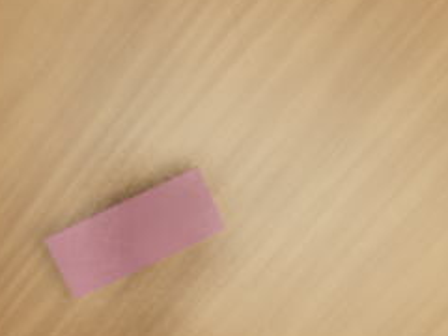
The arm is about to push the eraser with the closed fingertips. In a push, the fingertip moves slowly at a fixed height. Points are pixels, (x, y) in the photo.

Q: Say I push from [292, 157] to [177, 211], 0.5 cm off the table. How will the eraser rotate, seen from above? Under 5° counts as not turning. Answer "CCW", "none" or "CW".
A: none
